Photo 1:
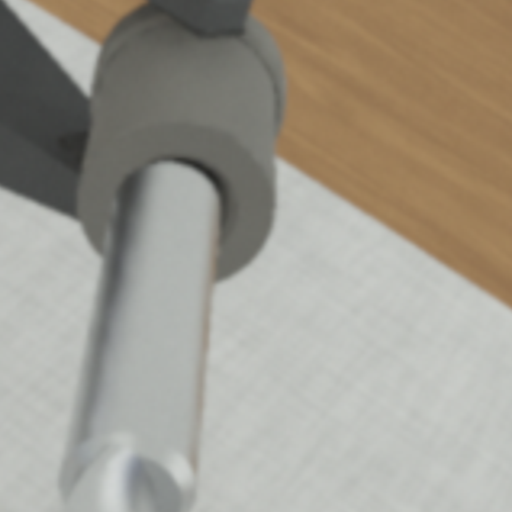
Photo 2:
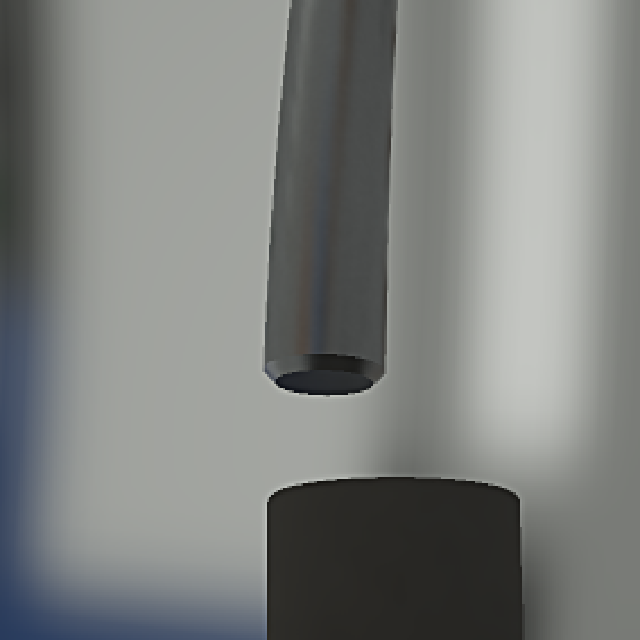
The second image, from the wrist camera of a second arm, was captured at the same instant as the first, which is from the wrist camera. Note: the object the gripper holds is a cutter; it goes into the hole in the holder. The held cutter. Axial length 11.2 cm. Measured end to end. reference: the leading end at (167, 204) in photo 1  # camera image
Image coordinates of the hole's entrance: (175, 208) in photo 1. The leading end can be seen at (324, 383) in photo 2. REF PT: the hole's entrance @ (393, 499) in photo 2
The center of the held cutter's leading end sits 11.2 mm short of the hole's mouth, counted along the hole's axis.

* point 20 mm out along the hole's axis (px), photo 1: (166, 298)
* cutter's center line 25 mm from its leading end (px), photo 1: (149, 329)
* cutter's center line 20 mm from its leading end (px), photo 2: (331, 196)
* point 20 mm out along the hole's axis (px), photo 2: (394, 303)
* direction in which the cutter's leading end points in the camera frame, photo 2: [0.03, 0.98, -0.20]
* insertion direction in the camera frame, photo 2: [0.03, 0.98, -0.21]
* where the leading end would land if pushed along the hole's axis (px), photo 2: (322, 497)
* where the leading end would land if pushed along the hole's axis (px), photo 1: (172, 158)
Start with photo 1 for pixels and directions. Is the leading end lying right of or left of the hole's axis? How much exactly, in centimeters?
0.11 cm left
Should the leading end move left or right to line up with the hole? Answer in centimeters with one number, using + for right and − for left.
+0.11
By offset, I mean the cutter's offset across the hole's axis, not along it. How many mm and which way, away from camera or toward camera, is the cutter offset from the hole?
6.9 mm toward the camera.
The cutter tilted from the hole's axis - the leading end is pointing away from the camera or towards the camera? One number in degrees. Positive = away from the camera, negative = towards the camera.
-0.2
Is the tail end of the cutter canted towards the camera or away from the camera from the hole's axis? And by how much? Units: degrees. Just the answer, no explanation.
0.2 degrees away
